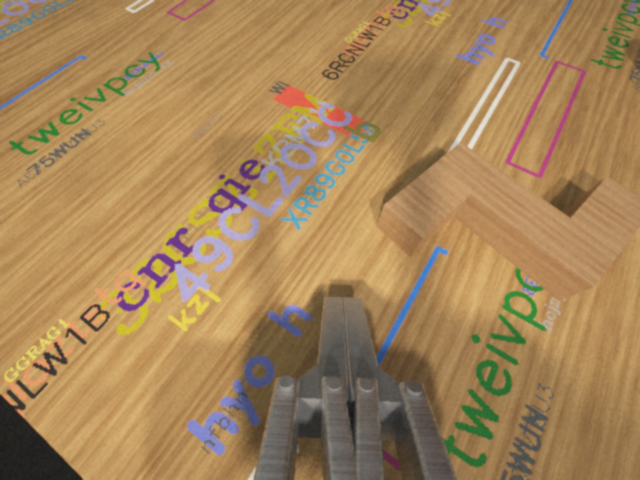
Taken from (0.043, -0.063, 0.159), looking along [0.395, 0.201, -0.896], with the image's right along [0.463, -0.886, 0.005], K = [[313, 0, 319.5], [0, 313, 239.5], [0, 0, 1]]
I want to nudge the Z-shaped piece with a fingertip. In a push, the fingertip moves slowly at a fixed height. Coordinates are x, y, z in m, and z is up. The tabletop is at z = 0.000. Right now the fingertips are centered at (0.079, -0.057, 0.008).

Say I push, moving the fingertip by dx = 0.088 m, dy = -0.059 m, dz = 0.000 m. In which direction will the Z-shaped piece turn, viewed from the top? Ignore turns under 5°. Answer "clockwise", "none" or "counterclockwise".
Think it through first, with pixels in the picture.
The push goes from (341, 313) to (507, 222).
In the picture, it goes mostly right.
The center of mass is at (507, 217). Projected to the push's height, it's at (504, 220).
The push's line passes through the center of mass.
Pushing right, through the center of mass, slides it with almost no turn.
Answer: none

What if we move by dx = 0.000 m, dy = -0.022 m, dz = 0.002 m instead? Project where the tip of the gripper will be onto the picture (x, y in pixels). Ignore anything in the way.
(384, 334)

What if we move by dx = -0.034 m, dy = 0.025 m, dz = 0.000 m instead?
(258, 354)

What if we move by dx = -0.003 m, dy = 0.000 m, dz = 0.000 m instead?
(338, 319)
